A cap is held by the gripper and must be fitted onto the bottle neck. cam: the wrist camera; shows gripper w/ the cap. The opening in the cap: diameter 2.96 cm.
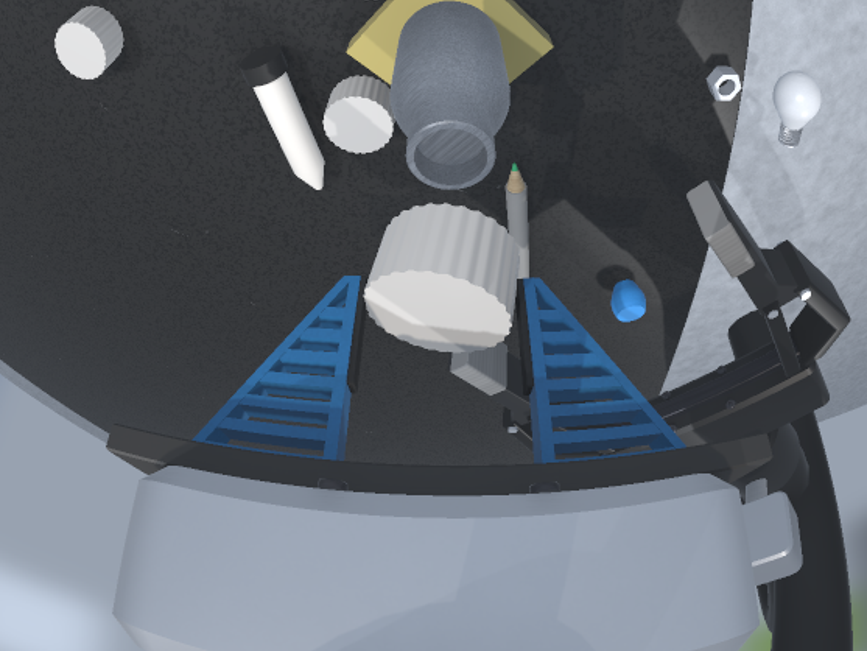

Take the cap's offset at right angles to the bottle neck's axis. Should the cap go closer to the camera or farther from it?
Farther
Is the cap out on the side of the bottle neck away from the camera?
No
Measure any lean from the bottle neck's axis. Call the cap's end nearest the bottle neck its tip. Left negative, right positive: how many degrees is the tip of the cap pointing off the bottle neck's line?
10°
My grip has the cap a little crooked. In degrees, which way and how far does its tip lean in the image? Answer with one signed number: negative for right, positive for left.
-10°
